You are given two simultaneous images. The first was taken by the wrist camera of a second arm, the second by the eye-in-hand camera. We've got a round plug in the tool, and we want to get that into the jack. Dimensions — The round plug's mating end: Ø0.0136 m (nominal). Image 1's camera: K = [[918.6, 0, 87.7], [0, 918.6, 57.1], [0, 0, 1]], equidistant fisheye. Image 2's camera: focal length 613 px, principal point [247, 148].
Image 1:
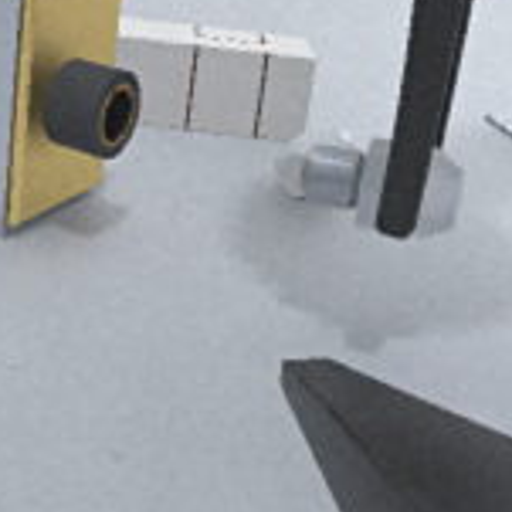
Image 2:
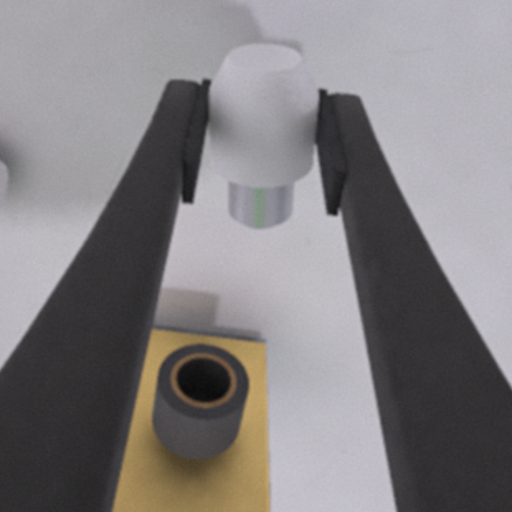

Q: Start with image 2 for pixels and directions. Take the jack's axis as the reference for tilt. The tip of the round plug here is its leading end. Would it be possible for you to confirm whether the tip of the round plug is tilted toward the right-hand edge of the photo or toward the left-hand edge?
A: It is tilted toward the right-hand edge.
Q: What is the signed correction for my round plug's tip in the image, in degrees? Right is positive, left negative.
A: -8°
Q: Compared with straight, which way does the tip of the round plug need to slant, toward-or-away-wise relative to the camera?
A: Toward the camera
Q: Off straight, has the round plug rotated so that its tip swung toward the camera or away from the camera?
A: Away from the camera
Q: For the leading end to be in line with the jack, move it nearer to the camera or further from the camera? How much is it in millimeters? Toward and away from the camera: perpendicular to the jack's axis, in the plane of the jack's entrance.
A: further, 1 mm
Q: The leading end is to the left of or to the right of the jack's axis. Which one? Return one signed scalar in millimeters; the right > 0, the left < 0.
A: 5
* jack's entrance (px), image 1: [117, 115]
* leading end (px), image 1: [304, 170]
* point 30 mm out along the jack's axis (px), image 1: [223, 145]
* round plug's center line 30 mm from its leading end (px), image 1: [434, 195]
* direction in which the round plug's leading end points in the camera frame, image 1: [-0.91, -0.16, 0.39]
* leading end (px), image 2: [260, 215]
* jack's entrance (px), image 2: [203, 379]
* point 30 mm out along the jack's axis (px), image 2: [220, 289]
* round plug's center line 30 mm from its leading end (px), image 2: [263, 84]
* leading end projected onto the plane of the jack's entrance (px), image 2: [223, 386]
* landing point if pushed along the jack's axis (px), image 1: [107, 114]
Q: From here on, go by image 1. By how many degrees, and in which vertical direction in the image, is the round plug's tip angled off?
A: 5° down
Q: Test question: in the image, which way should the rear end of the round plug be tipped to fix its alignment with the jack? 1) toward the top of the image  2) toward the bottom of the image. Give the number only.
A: 2
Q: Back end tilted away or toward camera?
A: away
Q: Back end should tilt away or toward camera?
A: toward
